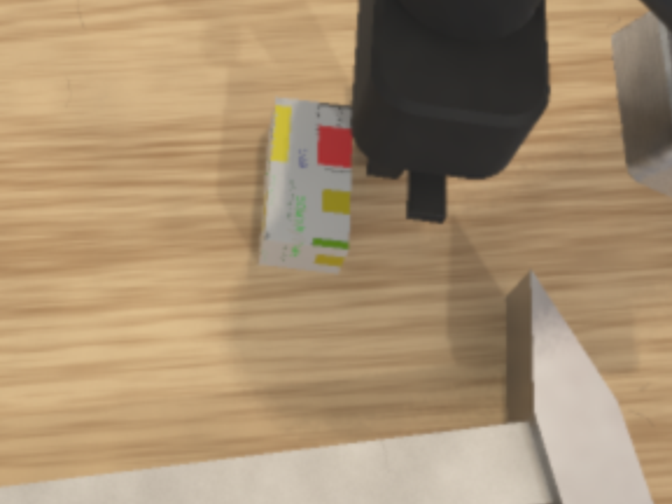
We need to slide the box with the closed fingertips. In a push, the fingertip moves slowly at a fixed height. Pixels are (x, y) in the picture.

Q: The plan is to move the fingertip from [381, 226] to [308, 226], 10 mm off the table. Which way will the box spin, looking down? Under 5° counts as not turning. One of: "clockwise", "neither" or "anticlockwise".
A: clockwise
